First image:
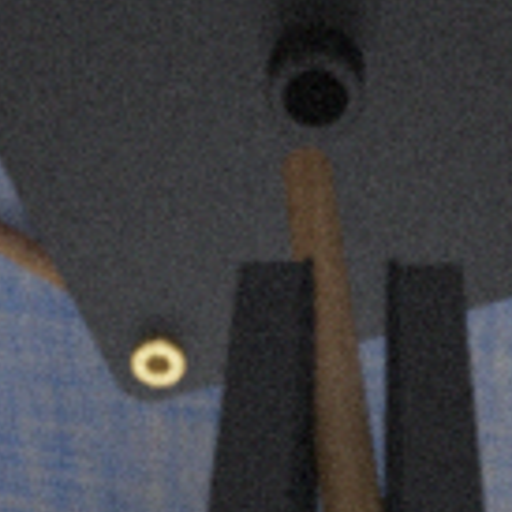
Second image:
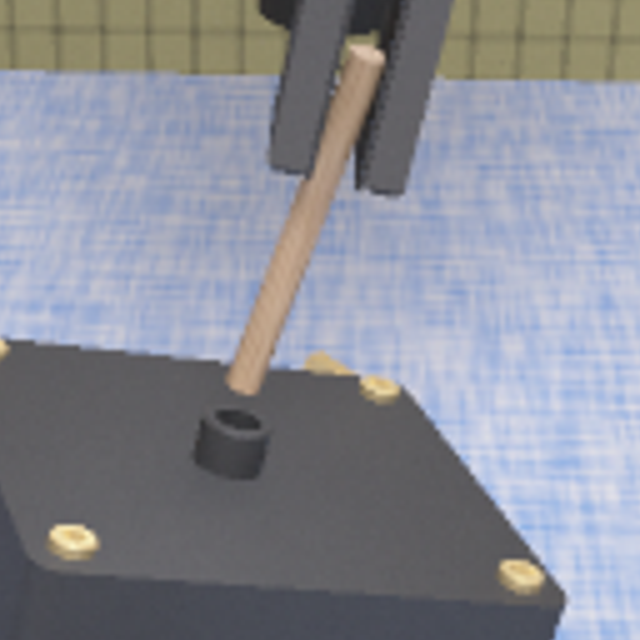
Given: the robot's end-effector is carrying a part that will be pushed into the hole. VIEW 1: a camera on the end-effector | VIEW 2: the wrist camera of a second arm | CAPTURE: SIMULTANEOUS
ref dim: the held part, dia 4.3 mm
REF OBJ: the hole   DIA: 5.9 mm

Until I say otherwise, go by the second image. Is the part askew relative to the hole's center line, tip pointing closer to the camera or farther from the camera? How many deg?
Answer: 7 degrees farther
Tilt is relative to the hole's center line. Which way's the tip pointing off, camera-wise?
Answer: Away from the camera.
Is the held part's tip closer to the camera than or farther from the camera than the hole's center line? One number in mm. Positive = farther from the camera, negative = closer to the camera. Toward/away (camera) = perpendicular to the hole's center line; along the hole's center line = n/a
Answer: -3.5
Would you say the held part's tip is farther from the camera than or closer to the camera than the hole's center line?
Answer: Closer
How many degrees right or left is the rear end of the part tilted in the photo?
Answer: 5° right.
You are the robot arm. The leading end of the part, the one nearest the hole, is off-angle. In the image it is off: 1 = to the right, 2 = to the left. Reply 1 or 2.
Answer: 2
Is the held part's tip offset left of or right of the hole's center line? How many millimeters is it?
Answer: 0.6 mm left
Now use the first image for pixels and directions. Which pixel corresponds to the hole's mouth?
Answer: (315, 98)
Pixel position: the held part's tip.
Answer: (306, 167)
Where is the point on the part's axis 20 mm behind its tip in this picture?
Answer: (327, 324)
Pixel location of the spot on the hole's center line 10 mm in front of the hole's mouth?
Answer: (315, 154)
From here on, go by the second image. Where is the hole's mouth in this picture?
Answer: (238, 419)
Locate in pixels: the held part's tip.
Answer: (243, 384)
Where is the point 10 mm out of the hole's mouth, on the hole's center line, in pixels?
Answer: (258, 345)
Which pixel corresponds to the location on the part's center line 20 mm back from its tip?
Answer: (297, 240)
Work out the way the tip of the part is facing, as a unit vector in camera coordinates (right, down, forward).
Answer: [-0.30, 0.76, 0.58]
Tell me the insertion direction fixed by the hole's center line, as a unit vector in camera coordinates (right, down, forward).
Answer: [-0.23, 0.85, 0.47]
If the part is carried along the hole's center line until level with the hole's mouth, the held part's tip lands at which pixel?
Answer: (230, 429)
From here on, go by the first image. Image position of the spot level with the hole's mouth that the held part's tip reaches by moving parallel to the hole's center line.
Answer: (307, 133)
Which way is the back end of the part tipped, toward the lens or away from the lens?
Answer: Away from the lens
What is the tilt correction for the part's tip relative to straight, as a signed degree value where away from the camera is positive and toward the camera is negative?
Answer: +7°
